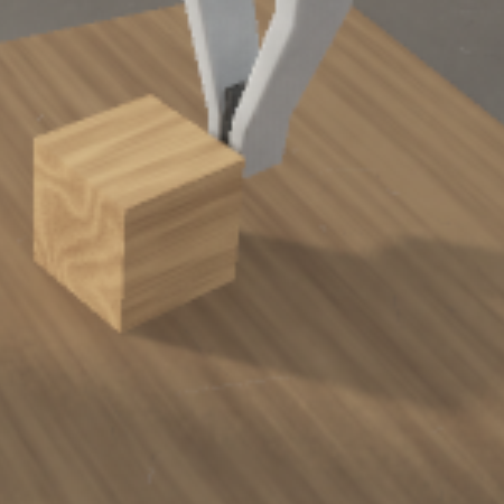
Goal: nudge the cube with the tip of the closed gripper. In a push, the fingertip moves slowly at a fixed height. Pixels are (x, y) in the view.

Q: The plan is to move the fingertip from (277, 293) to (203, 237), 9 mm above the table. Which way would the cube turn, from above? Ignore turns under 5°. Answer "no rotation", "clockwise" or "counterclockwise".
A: counterclockwise
